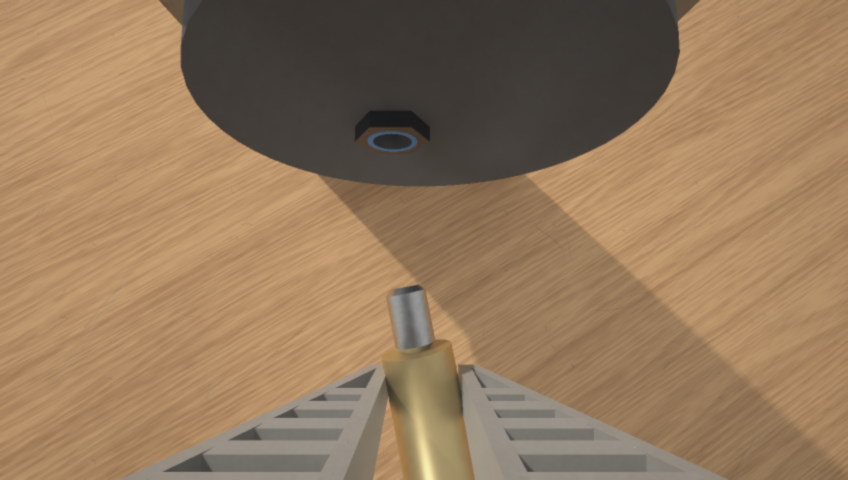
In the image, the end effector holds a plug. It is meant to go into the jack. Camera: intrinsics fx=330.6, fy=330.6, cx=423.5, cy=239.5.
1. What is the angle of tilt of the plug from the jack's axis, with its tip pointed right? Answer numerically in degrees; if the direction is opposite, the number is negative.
-11
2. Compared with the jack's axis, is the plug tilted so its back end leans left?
No
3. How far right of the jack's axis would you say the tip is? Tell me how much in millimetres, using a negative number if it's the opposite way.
2.6
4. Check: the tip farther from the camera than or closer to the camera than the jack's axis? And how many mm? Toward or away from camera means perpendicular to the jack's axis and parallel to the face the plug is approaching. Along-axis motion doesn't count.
3.9 mm closer
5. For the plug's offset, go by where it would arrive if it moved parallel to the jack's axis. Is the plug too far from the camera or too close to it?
Too close to the camera, by 3.9 mm.
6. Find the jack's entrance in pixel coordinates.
(392, 141)
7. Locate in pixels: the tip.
(404, 286)
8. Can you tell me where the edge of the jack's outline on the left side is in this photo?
(372, 141)
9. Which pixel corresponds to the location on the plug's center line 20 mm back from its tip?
(421, 377)
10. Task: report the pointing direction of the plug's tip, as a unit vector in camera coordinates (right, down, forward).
[-0.20, -0.98, 0.09]
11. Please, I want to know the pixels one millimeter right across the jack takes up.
4.1
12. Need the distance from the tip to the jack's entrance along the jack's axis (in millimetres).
35.5
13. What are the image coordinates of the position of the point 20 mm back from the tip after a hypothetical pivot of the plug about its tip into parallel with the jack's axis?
(405, 379)
